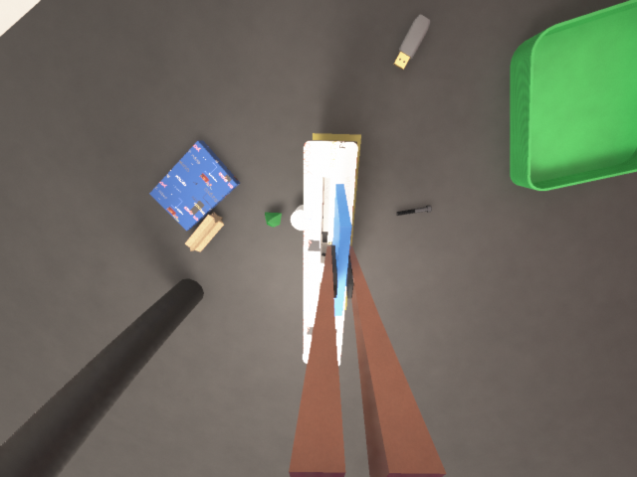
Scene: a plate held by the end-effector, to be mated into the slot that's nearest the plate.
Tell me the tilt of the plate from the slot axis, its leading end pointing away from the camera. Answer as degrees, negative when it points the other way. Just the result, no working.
-13
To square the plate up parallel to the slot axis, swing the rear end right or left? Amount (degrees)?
7° left
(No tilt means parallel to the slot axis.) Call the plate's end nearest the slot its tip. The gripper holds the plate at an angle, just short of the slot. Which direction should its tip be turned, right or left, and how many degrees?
Right, 7 degrees
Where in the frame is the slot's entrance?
(324, 223)
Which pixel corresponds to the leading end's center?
(336, 228)
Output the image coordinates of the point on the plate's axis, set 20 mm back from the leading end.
(338, 246)
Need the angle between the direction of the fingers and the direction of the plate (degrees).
0
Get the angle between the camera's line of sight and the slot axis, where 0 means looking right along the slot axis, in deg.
19
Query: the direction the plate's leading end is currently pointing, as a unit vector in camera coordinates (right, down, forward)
[0.01, -0.59, 0.81]
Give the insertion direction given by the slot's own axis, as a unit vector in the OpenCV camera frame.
[0.10, -0.37, 0.93]
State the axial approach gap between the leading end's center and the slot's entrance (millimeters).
8
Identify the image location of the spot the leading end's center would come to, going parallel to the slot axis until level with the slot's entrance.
(337, 224)
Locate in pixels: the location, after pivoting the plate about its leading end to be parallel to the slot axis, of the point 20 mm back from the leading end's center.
(335, 239)
